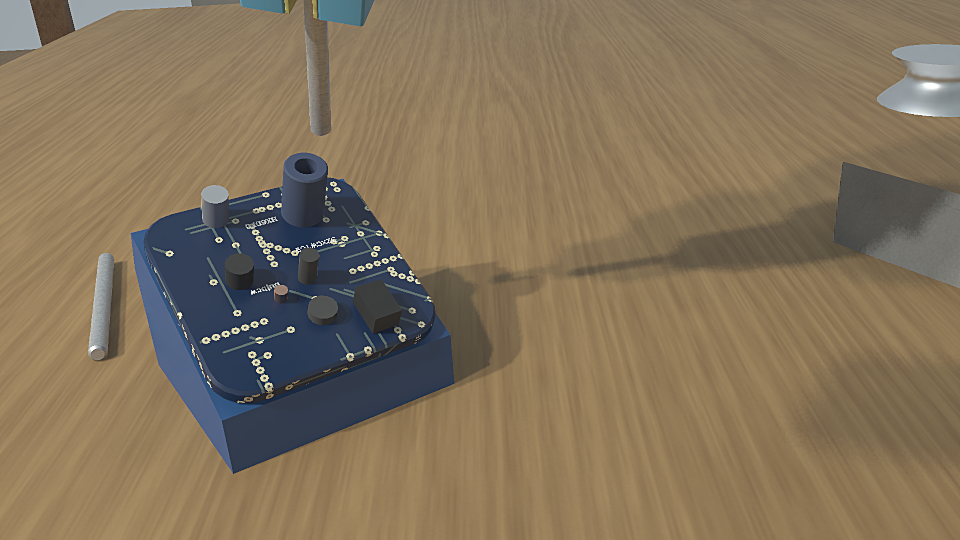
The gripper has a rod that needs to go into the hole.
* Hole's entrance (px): (306, 166)
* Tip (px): (321, 131)
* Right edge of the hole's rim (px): (317, 167)
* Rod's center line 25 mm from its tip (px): (316, 38)
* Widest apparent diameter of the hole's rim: 24 px
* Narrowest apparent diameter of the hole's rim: 16 px
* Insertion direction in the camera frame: [-0.20, 0.65, 0.73]
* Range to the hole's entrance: 21.6 cm
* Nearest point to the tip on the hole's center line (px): (308, 141)
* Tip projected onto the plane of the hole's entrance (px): (318, 156)
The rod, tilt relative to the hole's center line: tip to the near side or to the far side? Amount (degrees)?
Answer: Near side, 1°
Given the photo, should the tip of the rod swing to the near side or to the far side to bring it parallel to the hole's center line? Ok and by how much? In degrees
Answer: Far side, 1°
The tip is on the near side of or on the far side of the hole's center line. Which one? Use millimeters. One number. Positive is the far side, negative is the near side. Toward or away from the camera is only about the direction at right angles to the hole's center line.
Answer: +4
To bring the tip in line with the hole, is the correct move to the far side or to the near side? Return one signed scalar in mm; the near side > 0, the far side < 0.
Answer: +4
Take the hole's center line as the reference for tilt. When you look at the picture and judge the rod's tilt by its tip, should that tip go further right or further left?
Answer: The tip should go further left.
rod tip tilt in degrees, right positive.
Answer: 6
